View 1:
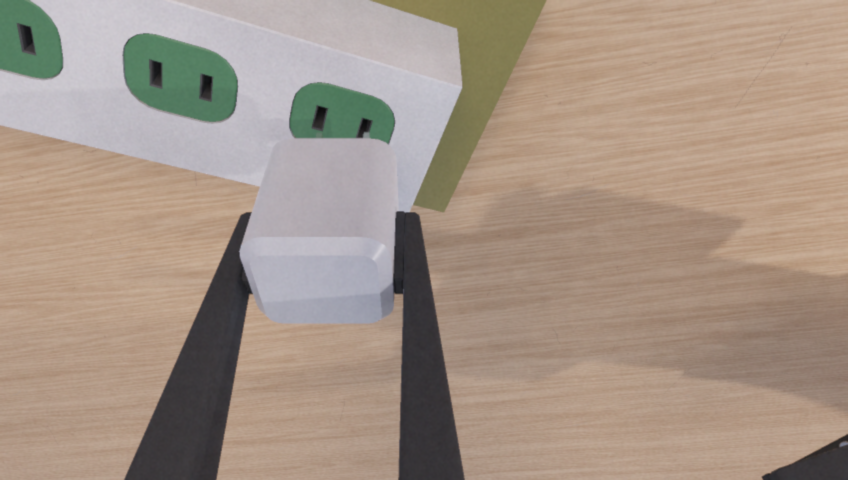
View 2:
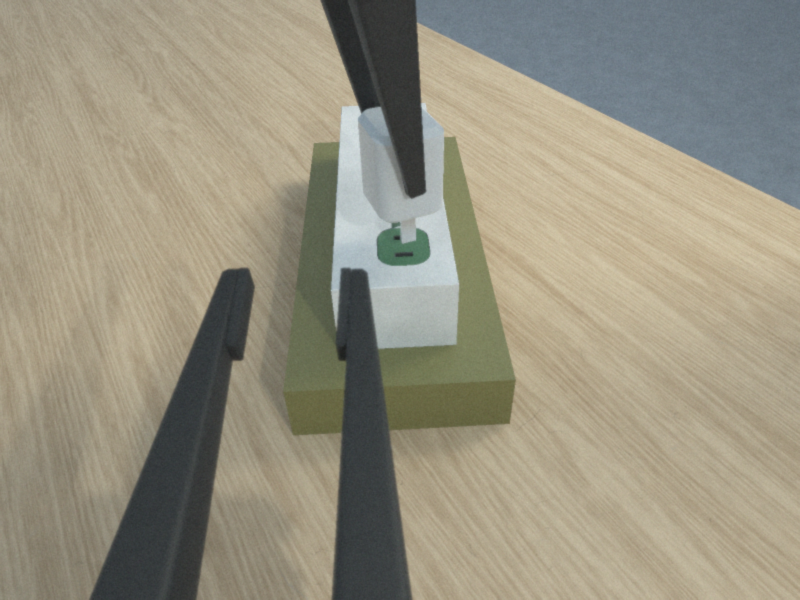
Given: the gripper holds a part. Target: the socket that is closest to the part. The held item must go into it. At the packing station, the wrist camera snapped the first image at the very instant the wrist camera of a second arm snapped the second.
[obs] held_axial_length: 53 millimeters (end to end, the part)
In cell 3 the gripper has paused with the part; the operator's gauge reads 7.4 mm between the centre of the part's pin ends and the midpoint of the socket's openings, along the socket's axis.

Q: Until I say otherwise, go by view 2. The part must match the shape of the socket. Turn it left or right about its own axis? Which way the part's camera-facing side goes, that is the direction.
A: Left
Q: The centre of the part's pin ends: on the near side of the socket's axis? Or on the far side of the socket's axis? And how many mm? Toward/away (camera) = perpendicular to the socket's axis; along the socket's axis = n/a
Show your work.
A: View 2: tip at [403, 233], socket at [403, 245]
View 1: tip at [344, 141], socket at [342, 124]
Let g be the gap along the axis, d the offset away from view 2's camera, and s the offset to the right in view 2
s ≈ 0.1 mm
In view 2 it looks 5.1 mm out along the axis: 0.81 g + 0.59 d = 5.1
In view 1 it looks 1.4 mm across the axis (right is positive): -0.99 d + 0.1 s = 1.4
Solving: g = 7.3 mm, d = -1.4 mm
Answer: Near side, 1.4 mm
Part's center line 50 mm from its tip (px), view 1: [321, 281]
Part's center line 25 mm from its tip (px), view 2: [401, 183]
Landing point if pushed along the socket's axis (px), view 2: [403, 247]
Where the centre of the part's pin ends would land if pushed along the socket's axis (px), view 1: [347, 125]
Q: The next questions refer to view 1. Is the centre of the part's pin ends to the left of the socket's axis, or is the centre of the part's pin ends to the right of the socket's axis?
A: Right
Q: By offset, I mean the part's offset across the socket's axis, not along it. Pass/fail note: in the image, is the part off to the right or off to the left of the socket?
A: Off to the right
